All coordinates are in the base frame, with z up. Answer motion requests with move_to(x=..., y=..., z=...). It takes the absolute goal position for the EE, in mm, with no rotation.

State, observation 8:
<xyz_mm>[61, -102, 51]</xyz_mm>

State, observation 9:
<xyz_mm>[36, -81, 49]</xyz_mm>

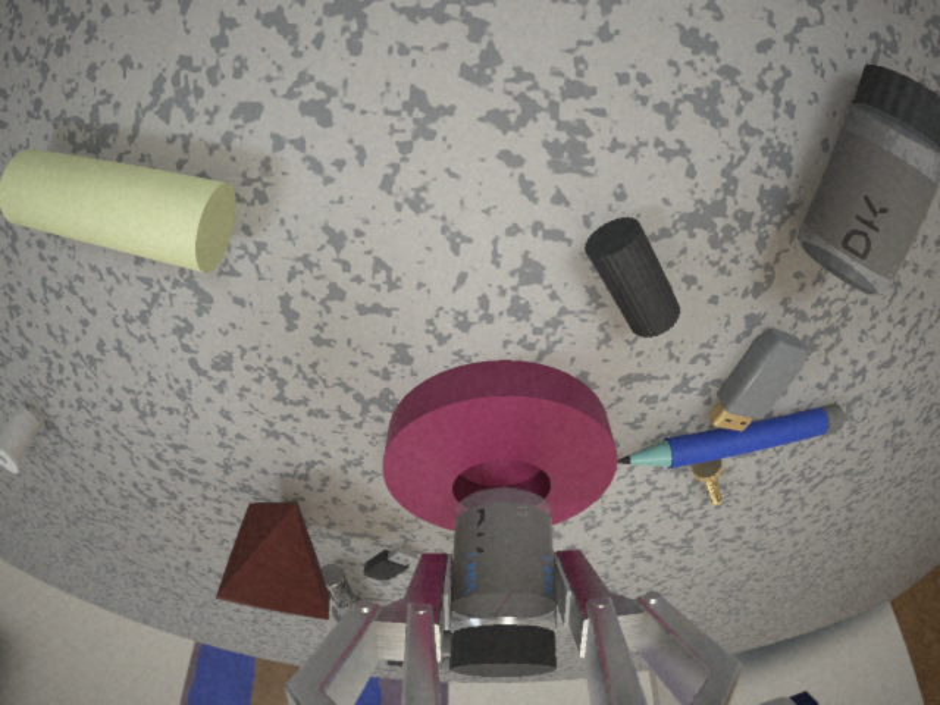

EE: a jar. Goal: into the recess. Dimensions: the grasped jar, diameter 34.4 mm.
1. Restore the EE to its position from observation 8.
move_to(x=61, y=-102, z=51)
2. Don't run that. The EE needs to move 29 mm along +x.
move_to(x=65, y=-81, z=49)
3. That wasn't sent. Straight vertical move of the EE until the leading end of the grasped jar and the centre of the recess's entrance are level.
move_to(x=36, y=-81, z=39)
